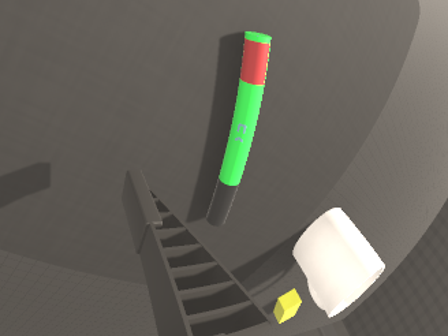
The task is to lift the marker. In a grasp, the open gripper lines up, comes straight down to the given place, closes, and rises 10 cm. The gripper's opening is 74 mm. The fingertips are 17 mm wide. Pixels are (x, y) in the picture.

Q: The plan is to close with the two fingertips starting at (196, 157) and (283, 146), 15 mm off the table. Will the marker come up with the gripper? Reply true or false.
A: false
